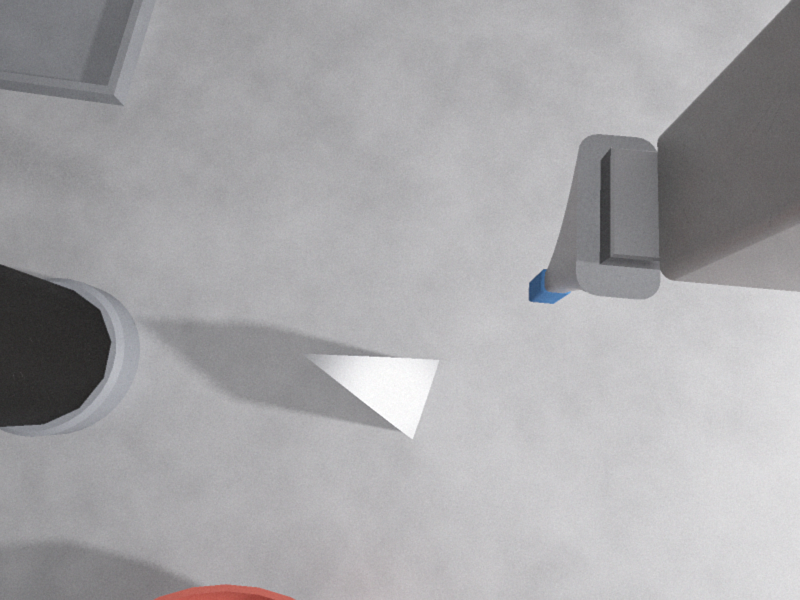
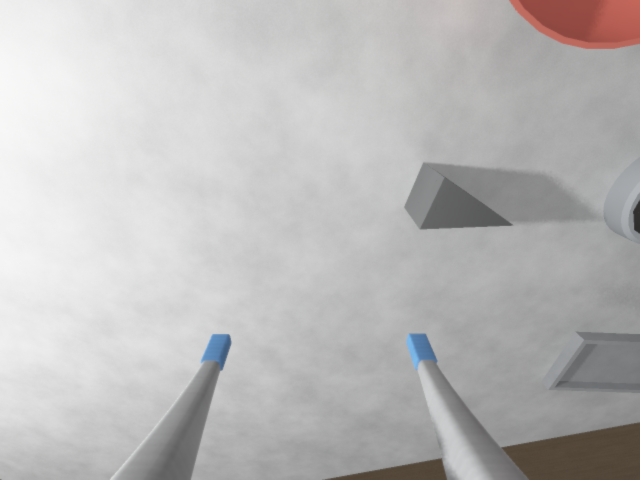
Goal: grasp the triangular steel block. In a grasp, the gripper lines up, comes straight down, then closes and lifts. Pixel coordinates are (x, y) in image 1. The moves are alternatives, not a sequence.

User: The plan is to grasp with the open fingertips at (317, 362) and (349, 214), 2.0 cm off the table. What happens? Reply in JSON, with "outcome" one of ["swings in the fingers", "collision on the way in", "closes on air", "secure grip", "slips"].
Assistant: {"outcome": "collision on the way in"}

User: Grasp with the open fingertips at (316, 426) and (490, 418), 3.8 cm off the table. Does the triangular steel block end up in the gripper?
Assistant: No.

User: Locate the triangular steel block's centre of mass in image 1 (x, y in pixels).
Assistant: (385, 385)

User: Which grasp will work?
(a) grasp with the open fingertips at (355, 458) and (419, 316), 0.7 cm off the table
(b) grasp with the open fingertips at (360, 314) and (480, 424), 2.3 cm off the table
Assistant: (a)
